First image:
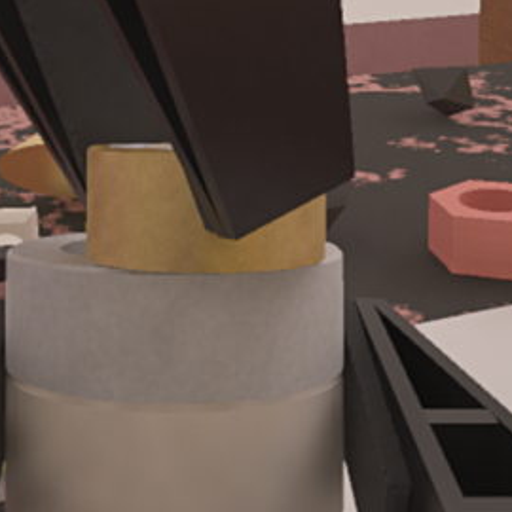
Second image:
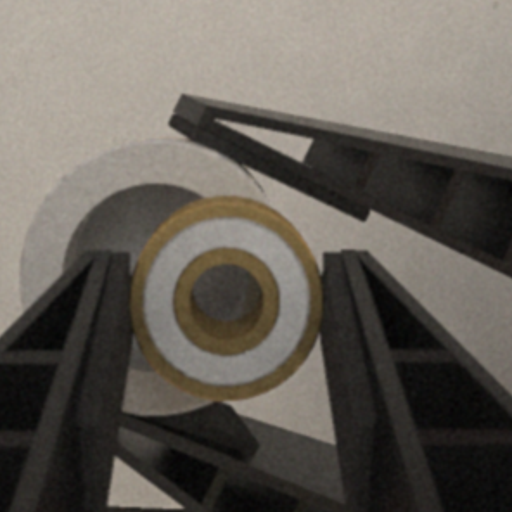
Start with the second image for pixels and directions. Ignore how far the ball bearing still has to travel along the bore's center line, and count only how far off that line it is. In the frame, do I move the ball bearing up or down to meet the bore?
up

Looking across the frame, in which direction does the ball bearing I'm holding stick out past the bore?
To the right.
